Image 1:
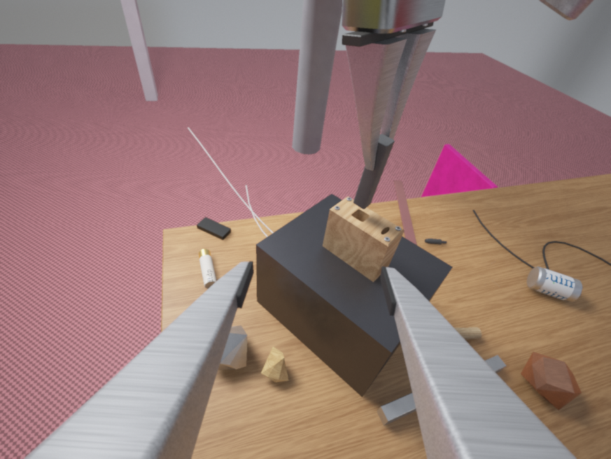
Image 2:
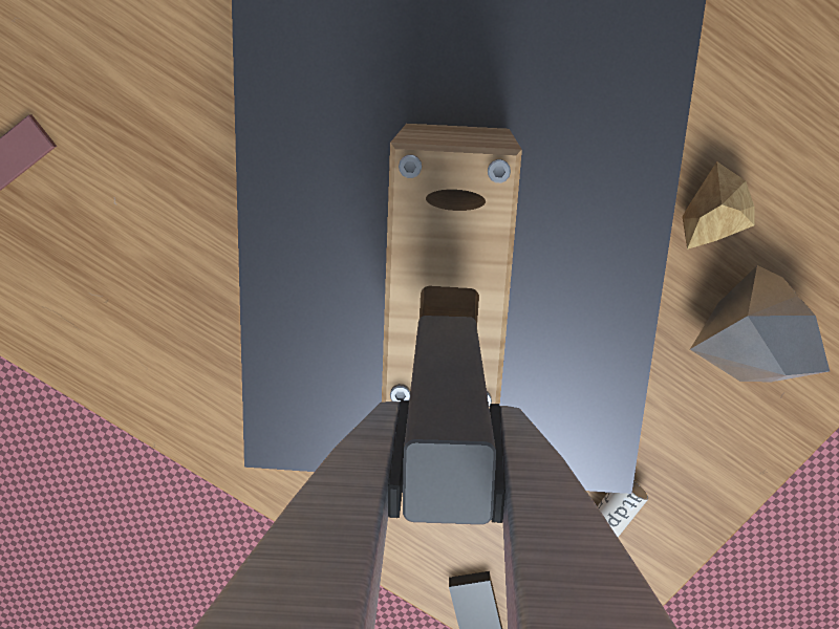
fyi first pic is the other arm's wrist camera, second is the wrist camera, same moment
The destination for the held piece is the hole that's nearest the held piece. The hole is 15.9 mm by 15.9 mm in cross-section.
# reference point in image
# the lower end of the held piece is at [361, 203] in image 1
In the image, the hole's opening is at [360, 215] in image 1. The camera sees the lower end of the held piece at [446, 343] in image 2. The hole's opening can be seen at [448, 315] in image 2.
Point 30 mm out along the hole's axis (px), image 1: [367, 193]
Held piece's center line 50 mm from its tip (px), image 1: [375, 164]
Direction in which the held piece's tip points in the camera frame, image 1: [-0.13, 0.67, 0.73]
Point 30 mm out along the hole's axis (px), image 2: [446, 355]
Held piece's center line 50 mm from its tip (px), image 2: [447, 420]
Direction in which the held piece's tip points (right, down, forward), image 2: [0.03, -0.26, 0.97]
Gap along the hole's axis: 15 mm
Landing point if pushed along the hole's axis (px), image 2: [447, 324]
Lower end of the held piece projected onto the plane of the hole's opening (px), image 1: [358, 214]
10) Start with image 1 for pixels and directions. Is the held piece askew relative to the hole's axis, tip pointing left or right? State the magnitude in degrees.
Left, 3°
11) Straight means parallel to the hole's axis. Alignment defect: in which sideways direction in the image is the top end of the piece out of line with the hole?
Right
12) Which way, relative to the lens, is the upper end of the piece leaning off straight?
Toward the lens
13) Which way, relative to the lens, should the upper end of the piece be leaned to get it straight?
Away from the lens
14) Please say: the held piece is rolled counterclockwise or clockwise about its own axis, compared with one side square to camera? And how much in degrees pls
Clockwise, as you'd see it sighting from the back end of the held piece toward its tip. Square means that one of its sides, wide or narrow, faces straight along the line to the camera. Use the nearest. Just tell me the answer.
Clockwise, 21°
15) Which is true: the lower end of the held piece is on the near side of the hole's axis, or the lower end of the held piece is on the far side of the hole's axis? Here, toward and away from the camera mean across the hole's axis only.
Far side
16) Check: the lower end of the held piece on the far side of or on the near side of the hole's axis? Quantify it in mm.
Far side, 1 mm
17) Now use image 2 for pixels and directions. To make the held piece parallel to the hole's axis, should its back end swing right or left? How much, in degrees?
Left, 1°
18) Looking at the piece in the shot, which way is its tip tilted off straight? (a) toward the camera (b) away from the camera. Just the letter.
b
